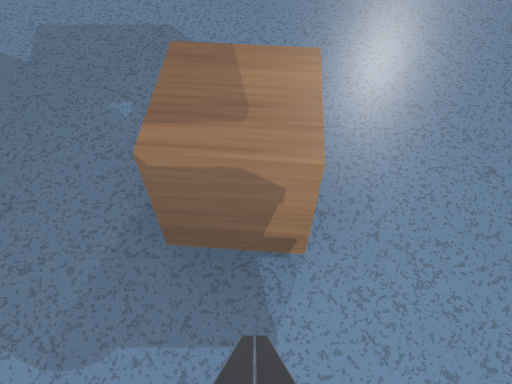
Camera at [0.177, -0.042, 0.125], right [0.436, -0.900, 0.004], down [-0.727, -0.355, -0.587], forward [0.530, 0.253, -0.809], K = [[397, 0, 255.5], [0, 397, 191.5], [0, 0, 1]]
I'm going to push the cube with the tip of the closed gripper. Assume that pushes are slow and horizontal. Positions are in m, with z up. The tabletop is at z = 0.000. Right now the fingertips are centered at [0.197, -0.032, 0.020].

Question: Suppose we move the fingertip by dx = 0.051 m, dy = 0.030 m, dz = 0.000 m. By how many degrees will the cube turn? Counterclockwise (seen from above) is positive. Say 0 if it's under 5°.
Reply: 0

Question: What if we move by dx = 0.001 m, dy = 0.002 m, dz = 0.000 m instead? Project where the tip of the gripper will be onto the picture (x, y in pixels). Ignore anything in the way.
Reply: [247, 357]
